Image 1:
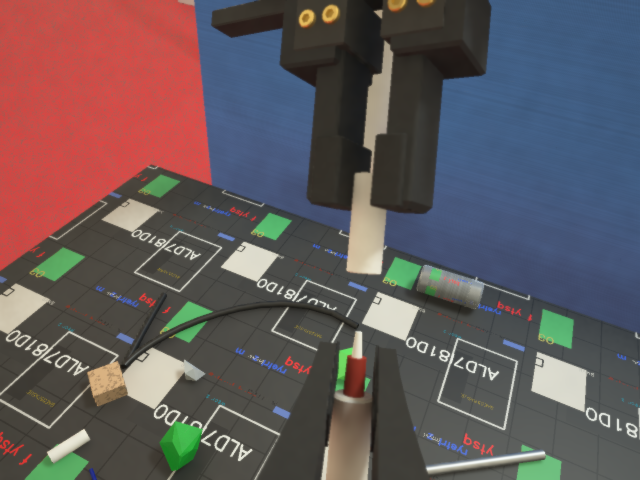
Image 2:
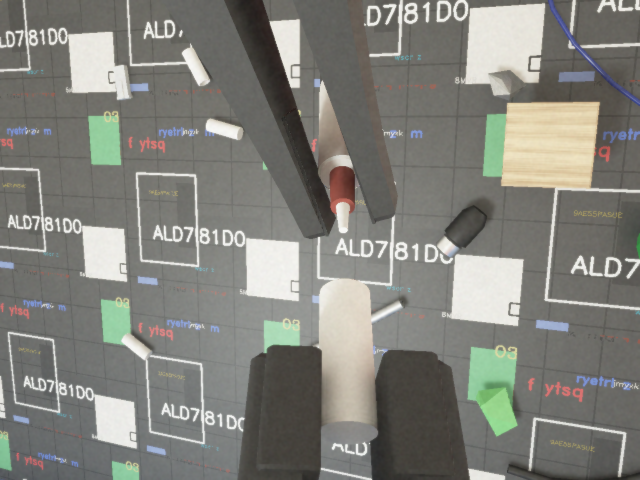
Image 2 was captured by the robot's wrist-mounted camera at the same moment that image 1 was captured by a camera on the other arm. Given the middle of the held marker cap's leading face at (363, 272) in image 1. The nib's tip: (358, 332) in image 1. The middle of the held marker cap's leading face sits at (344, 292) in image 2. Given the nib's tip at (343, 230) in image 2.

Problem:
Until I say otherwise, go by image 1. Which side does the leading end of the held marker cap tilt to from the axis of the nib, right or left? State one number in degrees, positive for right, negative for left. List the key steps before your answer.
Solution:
Leading end at (363, 272)
20 mm back along its center line: (369, 205)
If it were straight, that would be at (369, 205)
The difference has a component of 0.1 px right
At about 3.4 px/mm, that's 0.1 / 3.4 = 0.0 mm
Its tail end leans asin(0.0 / 20) = 0° that way
So: 0
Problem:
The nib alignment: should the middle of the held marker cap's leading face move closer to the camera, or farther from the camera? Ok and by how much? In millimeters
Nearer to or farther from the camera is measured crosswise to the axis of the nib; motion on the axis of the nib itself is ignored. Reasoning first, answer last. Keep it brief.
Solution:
Image 1: leading end at (363, 272), nib at (358, 332)
Image 2: leading end at (344, 292), nib at (343, 230)
Let g be the gap along the axis, d the offset away from image 1's camera, and s the offset to the right in image 1
s ≈ -0.1 mm
In image 1 it looks 17.2 mm out along the axis: 0.99 g + 0.17 d = 17.2
In image 2 it looks 12.8 mm out along the axis: 0.74 g + 0.64 d + 0.23 s = 12.8
Solving: g = 17.4 mm, d = -0.1 mm
So: farther, 0.1 mm
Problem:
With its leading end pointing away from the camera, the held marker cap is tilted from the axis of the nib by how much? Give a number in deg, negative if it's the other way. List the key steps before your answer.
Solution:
If it were straight, the held marker cap would be seen about 87° from end-on
It's seen about 87° from end-on
Its tail end leans 87 - 87 = 0°
So: 0
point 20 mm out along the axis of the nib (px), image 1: (364, 264)
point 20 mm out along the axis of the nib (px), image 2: (345, 303)
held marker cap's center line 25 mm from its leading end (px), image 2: (347, 410)
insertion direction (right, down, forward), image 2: [0.01, -0.75, 0.66]
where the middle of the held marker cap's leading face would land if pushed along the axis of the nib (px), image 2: (343, 229)
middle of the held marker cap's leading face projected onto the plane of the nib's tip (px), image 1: (358, 332)
